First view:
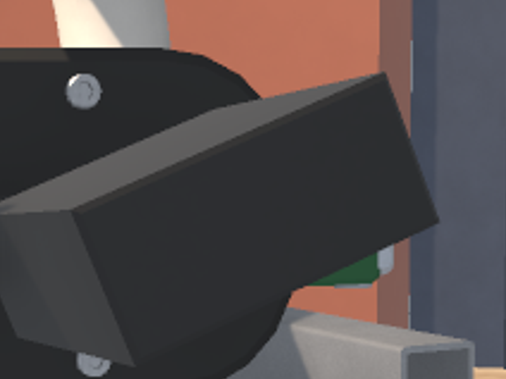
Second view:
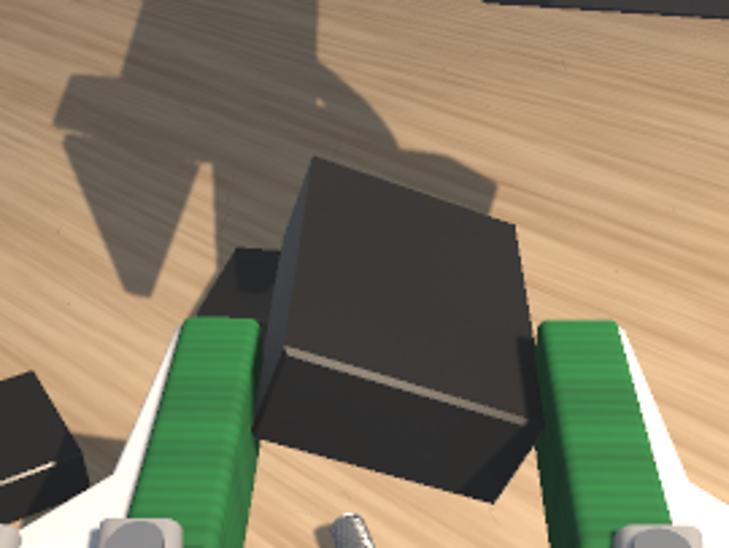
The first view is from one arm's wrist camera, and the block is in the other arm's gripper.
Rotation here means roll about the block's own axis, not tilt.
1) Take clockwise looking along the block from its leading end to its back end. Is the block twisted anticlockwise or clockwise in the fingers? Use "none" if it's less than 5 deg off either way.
anticlockwise
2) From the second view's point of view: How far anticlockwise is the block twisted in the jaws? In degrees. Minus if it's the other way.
-21
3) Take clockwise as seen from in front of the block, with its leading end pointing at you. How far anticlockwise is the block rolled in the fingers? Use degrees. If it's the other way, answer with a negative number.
21
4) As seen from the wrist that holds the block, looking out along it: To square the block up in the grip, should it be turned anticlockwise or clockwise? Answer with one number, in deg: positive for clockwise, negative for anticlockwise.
-21
